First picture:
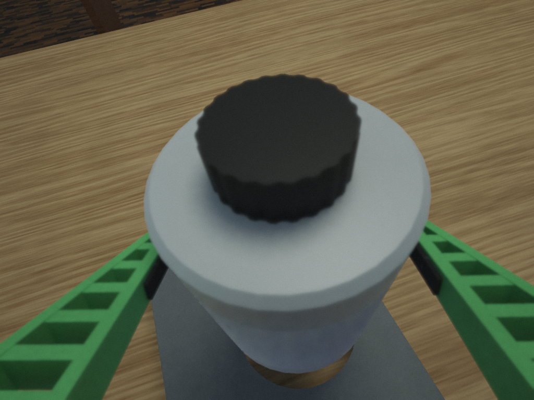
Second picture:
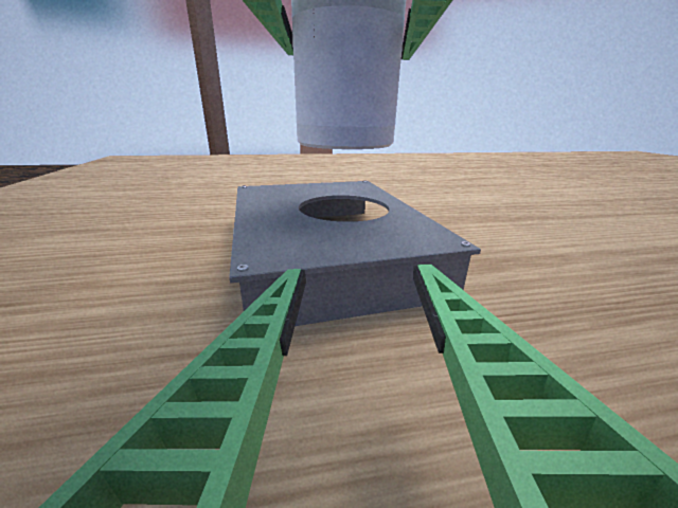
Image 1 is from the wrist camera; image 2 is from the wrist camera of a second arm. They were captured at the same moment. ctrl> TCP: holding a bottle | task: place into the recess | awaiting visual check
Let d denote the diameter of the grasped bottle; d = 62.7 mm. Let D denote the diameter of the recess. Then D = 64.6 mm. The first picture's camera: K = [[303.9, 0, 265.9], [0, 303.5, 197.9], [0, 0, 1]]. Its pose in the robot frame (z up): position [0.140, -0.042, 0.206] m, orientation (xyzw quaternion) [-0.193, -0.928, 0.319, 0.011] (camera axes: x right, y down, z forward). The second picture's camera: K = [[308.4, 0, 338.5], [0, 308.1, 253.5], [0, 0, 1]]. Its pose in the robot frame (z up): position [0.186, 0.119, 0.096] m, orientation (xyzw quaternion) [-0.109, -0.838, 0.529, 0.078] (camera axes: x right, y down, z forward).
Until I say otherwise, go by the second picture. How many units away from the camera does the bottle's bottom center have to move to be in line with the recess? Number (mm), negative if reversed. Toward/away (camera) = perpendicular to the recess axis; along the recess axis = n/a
-0.3

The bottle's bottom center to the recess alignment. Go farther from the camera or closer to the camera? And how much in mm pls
0.3 mm closer

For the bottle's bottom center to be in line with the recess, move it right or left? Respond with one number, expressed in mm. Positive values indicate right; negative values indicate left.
0.0
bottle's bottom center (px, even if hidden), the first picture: (292, 291)
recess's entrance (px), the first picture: (295, 319)
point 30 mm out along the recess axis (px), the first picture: (293, 301)
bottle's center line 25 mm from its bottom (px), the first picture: (290, 268)
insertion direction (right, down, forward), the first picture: [0.10, 0.60, 0.80]
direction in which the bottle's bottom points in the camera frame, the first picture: [0.10, 0.59, 0.80]
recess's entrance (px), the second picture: (343, 206)
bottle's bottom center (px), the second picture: (345, 144)
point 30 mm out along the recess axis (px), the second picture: (344, 163)
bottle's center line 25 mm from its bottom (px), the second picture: (346, 101)
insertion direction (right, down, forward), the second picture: [-0.02, 0.90, 0.43]
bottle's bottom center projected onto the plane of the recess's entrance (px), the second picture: (343, 206)
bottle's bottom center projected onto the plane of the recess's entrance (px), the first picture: (295, 318)
